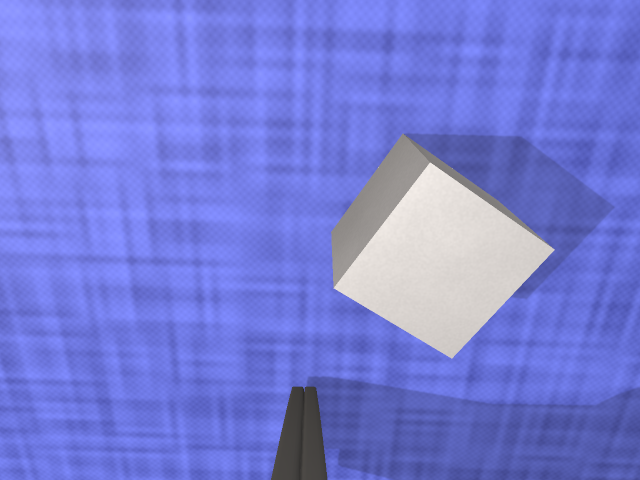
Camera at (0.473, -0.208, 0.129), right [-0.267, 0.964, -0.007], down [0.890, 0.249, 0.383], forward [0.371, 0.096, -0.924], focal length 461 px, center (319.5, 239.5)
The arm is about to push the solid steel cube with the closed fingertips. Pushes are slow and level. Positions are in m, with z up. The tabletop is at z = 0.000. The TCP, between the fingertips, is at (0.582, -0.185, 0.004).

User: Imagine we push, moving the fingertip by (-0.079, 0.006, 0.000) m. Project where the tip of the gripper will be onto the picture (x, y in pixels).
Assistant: (396, 191)

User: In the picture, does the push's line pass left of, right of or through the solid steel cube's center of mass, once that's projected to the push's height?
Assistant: Left of it

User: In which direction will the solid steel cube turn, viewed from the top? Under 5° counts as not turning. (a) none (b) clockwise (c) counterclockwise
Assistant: b
